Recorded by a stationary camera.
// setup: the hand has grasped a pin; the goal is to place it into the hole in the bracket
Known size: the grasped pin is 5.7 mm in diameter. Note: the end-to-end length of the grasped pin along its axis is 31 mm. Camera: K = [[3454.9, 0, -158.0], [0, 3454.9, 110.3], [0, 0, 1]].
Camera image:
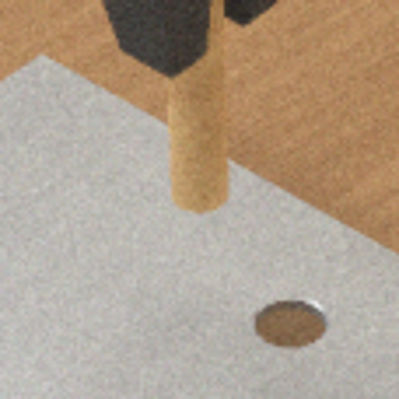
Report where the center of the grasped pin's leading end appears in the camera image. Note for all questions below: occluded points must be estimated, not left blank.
(200, 194)
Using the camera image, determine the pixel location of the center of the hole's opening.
(290, 321)
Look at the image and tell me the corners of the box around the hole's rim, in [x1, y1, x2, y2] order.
[254, 297, 326, 345]
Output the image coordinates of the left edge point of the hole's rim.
(254, 322)
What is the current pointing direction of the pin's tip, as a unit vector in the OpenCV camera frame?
[0.09, 0.78, 0.63]
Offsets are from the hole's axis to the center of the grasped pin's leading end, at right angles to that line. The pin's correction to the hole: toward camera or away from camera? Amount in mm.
Toward camera, 6.7 mm.
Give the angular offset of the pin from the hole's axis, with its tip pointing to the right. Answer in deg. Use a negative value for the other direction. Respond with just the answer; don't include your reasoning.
0
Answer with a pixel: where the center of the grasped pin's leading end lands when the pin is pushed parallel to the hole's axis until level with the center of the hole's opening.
(202, 277)
